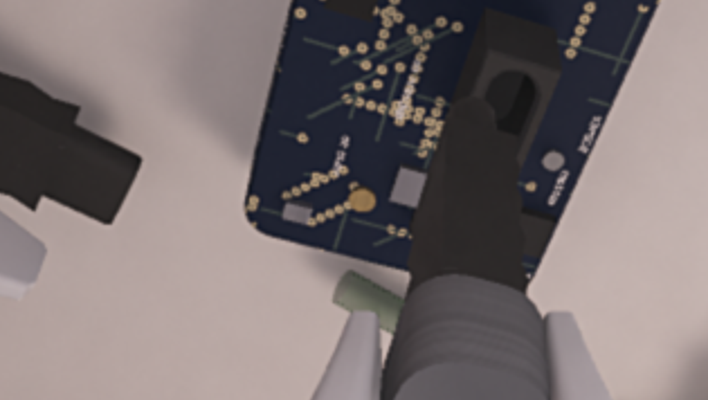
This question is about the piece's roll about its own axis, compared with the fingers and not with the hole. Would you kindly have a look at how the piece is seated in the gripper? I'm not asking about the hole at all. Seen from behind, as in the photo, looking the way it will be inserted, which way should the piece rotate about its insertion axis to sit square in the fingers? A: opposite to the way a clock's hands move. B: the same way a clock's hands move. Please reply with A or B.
A

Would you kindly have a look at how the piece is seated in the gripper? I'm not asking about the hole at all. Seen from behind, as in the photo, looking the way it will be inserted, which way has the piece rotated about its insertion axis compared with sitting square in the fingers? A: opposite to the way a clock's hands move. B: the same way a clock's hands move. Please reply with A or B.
B

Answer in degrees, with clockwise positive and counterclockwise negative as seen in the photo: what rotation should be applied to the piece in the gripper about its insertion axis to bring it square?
-17°

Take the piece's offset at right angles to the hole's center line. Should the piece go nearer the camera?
No

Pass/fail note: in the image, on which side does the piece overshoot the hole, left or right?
Left

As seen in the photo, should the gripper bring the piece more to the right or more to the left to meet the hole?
It should bring it more to the right.

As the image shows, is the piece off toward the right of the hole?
No

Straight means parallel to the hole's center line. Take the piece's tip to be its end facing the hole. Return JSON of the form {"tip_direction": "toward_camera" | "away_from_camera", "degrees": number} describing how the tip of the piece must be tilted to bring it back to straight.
{"tip_direction": "toward_camera", "degrees": 7}

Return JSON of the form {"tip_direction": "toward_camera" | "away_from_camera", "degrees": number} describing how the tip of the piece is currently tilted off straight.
{"tip_direction": "away_from_camera", "degrees": 7}

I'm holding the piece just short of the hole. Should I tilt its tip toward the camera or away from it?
Toward the camera.
